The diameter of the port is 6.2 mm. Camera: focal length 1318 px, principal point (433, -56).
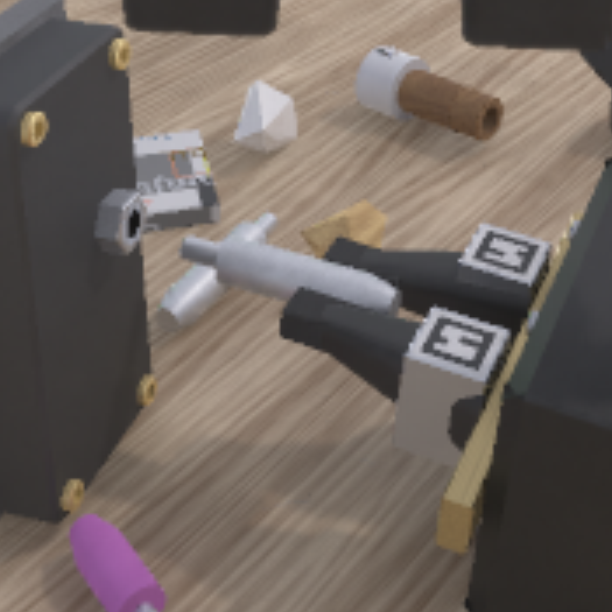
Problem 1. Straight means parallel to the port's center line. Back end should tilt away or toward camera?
away
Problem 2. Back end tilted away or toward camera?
toward
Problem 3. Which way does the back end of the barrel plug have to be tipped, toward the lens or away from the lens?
Away from the lens
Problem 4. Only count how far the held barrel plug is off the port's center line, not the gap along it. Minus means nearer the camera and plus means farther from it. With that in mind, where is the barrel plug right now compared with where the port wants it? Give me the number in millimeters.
+23.8 mm
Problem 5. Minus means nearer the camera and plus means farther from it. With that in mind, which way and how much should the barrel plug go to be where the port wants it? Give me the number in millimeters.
-23.8 mm
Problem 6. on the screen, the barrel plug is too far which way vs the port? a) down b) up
a
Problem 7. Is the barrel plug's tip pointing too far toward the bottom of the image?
No
